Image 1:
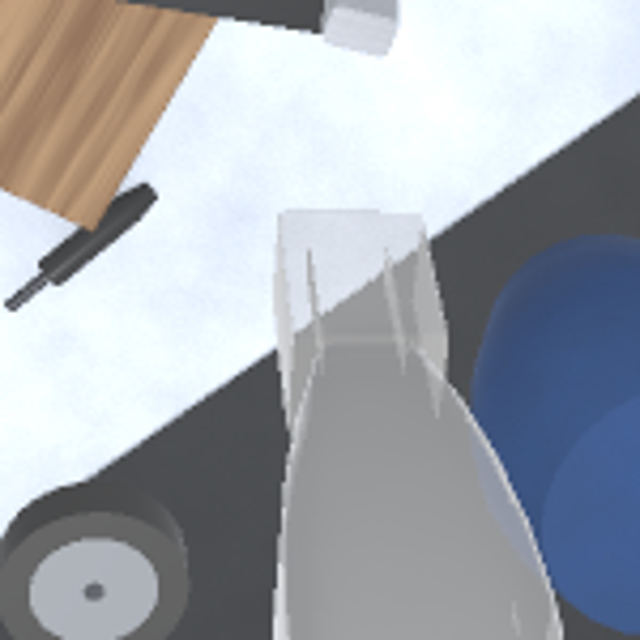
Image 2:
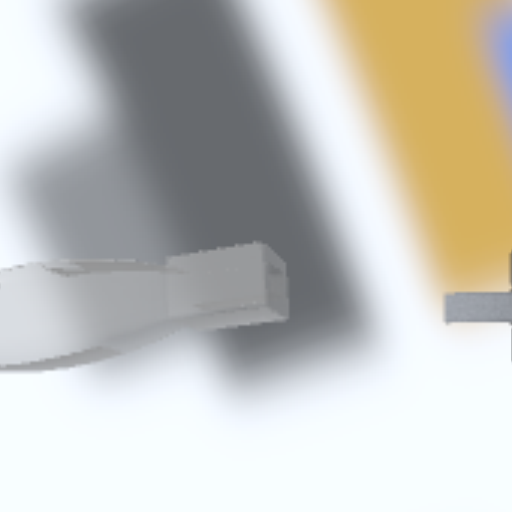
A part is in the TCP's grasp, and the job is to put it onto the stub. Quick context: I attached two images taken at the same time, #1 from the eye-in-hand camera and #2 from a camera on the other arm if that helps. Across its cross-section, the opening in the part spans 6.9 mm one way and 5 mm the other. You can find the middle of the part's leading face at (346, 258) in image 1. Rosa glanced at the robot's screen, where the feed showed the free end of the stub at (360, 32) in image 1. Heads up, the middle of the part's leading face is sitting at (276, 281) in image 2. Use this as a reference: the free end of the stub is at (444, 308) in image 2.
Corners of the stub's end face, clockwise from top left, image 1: (333, 4), (400, 21), (386, 59), (320, 42)
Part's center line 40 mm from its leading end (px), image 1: (401, 590)
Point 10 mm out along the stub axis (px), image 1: (360, 95)
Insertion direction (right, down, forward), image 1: [-0.07, -0.70, 0.71]
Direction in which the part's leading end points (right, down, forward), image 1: [-0.18, -0.64, 0.75]
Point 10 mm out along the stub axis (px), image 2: (382, 309)
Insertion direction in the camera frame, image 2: [1.00, -0.02, -0.09]
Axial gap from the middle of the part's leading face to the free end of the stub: 27 mm
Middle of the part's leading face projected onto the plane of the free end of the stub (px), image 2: (444, 277)
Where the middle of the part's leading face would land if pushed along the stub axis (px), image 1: (348, 71)
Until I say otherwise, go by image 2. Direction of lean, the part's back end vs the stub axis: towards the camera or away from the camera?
Away
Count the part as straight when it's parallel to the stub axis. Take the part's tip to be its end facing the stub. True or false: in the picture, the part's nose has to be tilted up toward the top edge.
False
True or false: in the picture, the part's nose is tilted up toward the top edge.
True
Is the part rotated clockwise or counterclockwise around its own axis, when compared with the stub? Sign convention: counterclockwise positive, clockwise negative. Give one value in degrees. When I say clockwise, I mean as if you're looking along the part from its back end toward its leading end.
12
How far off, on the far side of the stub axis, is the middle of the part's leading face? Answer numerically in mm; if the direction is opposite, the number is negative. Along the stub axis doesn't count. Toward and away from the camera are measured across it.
0
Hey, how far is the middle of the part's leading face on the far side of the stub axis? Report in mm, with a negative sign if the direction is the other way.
0
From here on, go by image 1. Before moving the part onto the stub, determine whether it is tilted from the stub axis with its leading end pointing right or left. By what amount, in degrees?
Left, 6°
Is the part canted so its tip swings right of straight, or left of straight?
Left
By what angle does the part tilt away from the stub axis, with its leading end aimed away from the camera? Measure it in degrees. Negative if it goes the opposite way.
5
